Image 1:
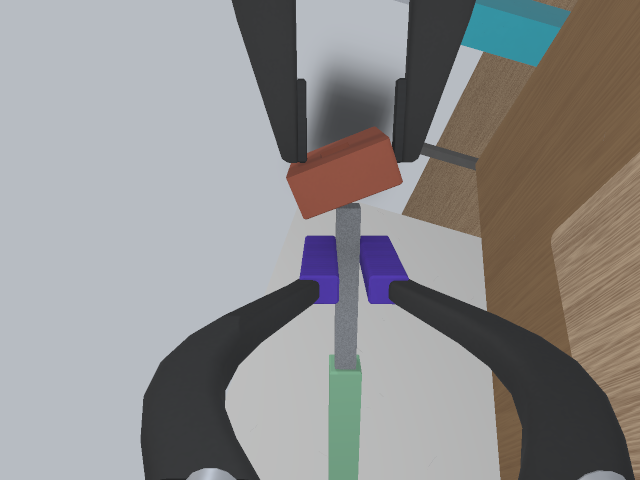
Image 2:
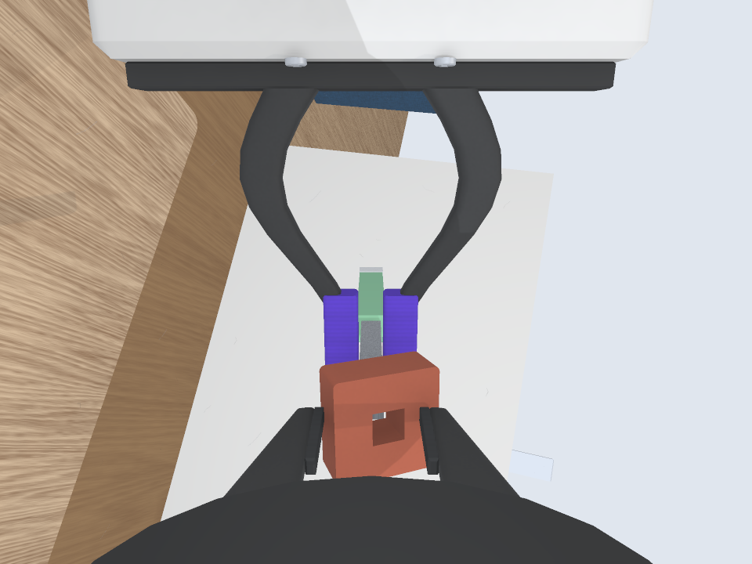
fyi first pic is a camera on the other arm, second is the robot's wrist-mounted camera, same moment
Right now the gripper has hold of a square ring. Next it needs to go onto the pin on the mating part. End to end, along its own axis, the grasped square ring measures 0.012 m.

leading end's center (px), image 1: x=349, y=188
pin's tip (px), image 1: x=348, y=205
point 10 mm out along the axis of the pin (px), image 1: x=348, y=171
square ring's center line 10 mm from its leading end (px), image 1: x=336, y=155
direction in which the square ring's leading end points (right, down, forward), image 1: [0.36, 0.86, 0.35]
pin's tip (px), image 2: x=370, y=407
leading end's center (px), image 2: x=371, y=406
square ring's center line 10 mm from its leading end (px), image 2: x=386, y=424
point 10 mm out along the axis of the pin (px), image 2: x=370, y=429
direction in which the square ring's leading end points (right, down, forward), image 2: [-0.36, -0.22, 0.91]
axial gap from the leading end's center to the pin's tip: 6 mm
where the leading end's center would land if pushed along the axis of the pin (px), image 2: x=371, y=395
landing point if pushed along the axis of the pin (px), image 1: x=348, y=208
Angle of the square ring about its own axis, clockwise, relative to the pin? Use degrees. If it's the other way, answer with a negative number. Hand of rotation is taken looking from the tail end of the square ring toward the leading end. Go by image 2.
0
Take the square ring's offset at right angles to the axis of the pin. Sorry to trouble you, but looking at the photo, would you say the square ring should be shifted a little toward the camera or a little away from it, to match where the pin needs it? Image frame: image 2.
away
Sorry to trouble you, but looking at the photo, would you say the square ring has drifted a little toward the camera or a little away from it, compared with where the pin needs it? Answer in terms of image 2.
toward
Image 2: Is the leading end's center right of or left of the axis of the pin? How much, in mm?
0 mm
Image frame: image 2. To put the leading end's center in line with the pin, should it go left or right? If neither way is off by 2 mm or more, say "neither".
neither
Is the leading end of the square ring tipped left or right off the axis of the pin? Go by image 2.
left
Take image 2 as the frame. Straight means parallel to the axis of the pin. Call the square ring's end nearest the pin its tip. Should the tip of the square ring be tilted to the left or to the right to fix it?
The tip should be tilted to the right.
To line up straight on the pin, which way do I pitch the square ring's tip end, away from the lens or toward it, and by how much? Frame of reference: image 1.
Toward the lens, 6°
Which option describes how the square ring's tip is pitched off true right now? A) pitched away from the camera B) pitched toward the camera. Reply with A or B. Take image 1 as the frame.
A
